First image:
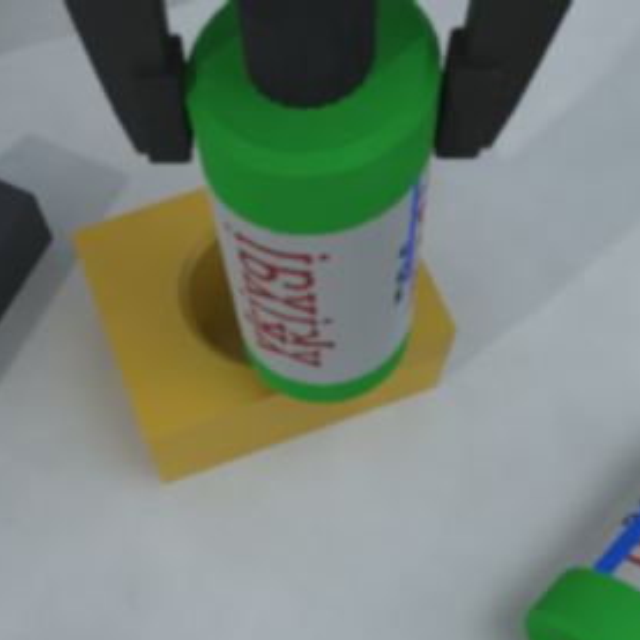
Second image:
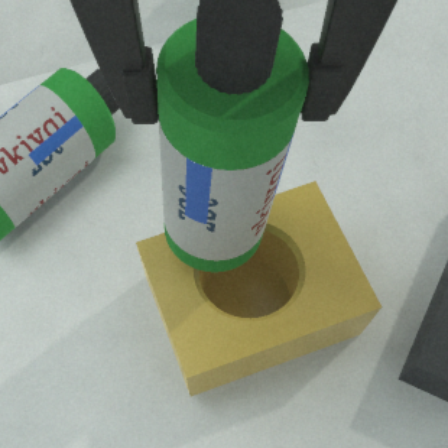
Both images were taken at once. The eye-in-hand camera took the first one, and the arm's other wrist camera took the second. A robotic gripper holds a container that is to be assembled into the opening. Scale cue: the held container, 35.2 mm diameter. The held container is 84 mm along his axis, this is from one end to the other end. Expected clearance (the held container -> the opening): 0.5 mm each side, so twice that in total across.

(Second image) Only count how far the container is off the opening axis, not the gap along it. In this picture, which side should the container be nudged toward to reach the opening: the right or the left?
It should be nudged toward the right.
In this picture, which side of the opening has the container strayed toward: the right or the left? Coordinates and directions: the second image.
It has strayed toward the left.
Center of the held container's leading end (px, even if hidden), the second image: [213, 230]
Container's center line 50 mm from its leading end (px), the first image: [316, 169]
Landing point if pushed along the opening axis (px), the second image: [213, 235]
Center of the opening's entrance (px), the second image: [249, 269]
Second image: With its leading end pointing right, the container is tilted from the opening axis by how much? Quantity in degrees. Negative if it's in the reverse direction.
-4.2
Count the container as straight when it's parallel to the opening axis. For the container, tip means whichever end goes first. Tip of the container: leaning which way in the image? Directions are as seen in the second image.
Left
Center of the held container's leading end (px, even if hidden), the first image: [326, 332]
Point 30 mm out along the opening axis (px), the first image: [262, 197]
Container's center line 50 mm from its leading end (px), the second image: [225, 131]
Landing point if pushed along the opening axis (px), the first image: [325, 341]
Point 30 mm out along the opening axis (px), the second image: [255, 223]
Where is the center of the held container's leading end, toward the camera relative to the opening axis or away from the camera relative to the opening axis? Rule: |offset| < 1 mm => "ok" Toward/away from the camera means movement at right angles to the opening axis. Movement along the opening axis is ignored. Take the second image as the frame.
Away
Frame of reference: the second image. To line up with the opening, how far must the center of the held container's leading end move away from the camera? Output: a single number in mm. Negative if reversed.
-13
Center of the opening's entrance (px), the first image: [267, 286]
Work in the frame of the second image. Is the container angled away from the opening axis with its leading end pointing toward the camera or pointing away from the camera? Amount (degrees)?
Away, 0.5°
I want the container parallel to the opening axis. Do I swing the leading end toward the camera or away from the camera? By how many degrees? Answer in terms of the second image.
Toward, 0.5°
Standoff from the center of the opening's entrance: 4 mm
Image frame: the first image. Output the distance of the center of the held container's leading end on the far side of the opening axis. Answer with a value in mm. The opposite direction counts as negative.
-14
